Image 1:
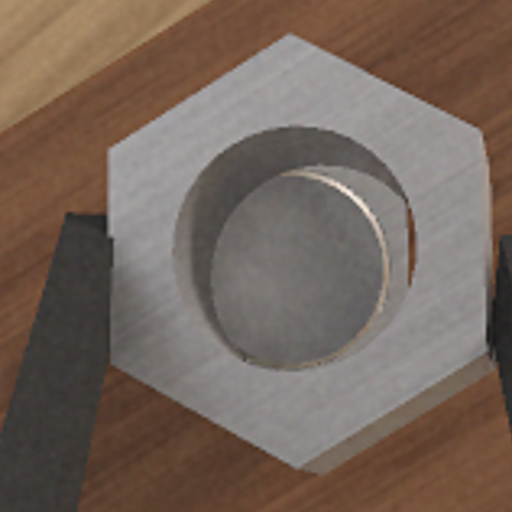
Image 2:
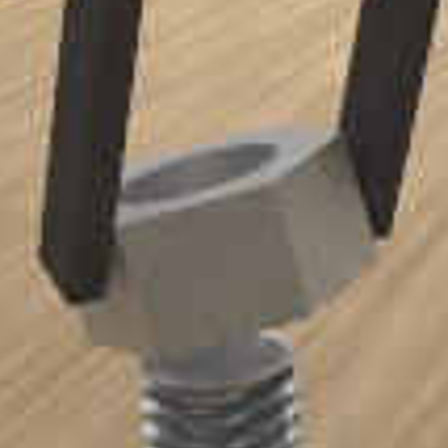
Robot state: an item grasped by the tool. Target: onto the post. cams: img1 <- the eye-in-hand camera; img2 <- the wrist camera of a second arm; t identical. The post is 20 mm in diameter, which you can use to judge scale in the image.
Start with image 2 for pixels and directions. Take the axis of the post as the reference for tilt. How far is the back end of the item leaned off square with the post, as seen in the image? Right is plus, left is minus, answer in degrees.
-13°

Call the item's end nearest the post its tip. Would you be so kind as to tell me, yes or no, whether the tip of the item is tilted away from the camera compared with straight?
No

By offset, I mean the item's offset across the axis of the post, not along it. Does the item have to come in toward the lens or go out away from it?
in

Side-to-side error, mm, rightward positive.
2.6 mm

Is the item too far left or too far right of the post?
right
